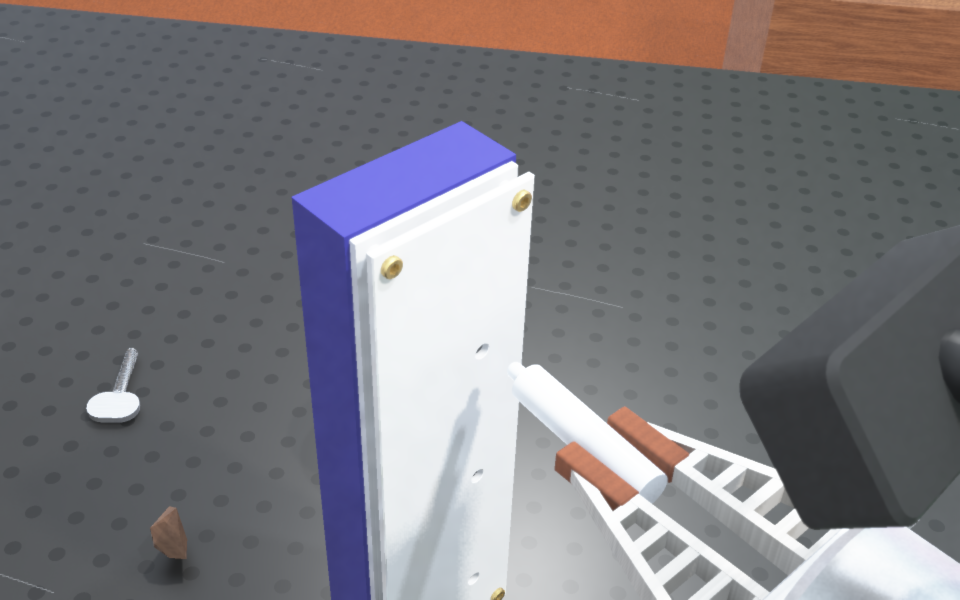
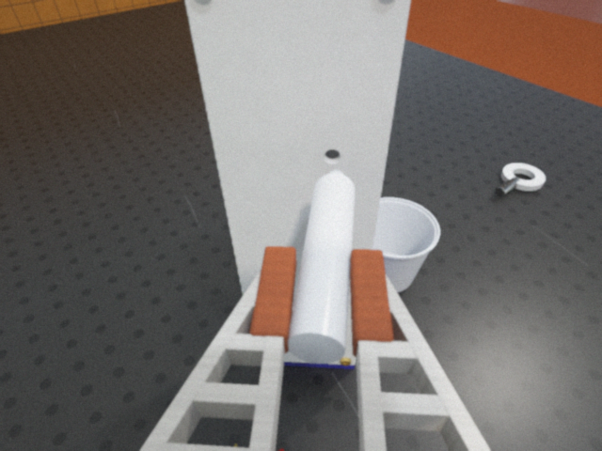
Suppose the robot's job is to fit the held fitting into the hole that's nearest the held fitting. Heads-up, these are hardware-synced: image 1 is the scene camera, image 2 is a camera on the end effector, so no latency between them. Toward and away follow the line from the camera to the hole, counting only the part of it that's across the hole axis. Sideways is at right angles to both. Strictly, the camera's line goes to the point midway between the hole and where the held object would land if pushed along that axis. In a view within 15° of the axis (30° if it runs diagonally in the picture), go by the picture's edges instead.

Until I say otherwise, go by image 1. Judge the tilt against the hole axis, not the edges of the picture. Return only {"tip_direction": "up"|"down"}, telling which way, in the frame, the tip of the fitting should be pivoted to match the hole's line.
{"tip_direction": "down"}
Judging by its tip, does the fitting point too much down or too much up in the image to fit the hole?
up
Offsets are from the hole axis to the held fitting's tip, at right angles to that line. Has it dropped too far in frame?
No
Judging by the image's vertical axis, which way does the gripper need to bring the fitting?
Down
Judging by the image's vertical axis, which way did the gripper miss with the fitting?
Up
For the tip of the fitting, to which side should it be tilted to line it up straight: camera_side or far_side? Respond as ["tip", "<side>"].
["tip", "camera_side"]
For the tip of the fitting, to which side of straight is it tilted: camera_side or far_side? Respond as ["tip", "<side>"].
["tip", "far_side"]
